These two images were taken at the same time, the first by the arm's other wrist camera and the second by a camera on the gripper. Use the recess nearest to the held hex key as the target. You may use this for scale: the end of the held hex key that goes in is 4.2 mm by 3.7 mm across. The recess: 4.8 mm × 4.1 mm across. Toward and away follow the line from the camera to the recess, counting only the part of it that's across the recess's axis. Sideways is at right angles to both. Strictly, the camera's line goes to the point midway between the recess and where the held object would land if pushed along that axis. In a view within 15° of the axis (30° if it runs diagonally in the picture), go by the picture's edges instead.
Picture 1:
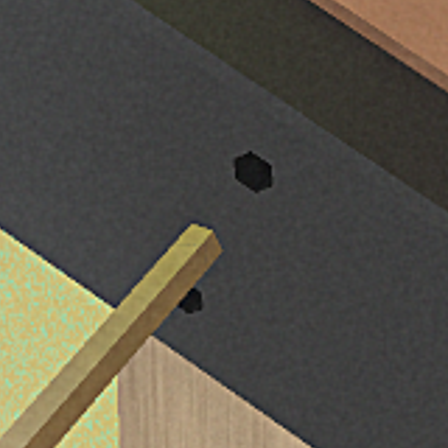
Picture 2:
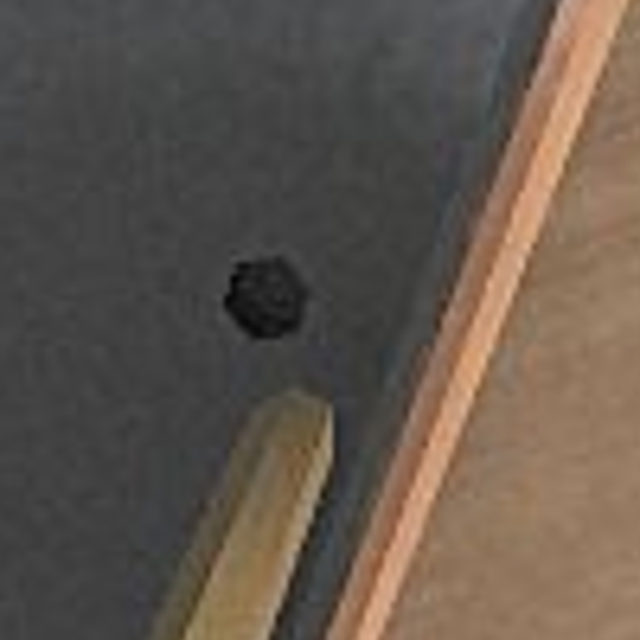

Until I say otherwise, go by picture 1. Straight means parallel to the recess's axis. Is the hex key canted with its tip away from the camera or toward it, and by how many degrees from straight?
Tip away from the camera, 3°

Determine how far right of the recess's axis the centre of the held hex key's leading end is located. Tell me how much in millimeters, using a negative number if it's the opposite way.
0.7

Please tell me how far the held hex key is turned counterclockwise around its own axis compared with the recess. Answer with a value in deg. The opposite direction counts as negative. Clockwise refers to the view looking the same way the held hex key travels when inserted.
21

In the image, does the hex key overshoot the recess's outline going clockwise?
No.

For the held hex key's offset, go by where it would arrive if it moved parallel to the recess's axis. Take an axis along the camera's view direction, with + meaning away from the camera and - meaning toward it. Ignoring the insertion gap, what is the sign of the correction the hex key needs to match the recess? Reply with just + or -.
+

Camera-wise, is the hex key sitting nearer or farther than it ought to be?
nearer
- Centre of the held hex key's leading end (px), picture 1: (202, 242)
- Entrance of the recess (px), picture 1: (253, 172)
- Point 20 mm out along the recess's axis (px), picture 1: (149, 292)
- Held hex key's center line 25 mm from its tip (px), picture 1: (56, 409)
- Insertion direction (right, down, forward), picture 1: [0.55, -0.66, 0.50]
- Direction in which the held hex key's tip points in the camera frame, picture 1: [0.54, -0.64, 0.56]
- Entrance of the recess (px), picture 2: (266, 299)
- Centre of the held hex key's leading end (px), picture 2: (295, 427)
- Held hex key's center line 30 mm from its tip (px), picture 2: (214, 627)
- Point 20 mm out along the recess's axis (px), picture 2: (193, 383)
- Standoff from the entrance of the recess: 15.7 mm
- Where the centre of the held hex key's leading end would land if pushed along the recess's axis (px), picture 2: (343, 357)
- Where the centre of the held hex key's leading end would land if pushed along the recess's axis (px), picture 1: (283, 148)
